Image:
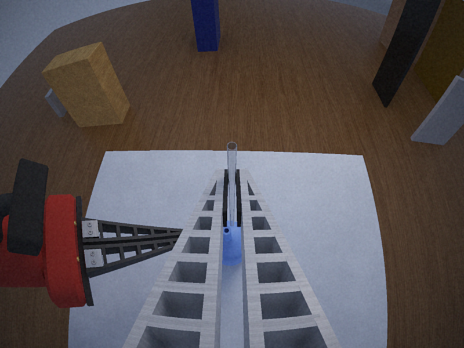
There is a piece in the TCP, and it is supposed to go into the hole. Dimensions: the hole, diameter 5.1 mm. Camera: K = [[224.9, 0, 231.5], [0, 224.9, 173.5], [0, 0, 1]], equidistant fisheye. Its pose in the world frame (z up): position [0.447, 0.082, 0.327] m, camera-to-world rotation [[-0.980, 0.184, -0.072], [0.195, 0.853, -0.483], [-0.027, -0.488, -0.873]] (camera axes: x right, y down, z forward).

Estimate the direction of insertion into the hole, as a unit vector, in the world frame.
[0.00, 0.00, -1.00]
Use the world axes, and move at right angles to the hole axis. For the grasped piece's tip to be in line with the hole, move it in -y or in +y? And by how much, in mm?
-y, 1.4 mm
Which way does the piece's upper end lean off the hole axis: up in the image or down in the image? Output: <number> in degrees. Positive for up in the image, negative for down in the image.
-1
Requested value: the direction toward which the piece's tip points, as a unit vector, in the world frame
[0.02, -0.02, -1.00]
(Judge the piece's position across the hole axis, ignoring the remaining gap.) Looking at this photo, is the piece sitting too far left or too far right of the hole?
It's sitting too far right.
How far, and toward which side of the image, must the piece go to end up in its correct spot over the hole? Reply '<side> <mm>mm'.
left 6.3mm
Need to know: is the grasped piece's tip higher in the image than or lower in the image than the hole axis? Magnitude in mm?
lower, 0.1 mm
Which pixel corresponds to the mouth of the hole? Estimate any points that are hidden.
[226, 230]
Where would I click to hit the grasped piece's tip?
[232, 224]
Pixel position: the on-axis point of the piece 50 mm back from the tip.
[232, 205]
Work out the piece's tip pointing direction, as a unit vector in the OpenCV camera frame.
[0.00, 0.47, 0.88]
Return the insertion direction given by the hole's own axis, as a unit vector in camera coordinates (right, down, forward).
[0.03, 0.49, 0.87]
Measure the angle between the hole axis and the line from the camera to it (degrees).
15°
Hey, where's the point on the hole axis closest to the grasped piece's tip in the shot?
[225, 224]
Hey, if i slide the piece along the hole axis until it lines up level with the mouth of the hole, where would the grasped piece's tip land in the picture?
[232, 230]
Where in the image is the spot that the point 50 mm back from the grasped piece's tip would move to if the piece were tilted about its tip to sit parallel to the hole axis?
[230, 204]
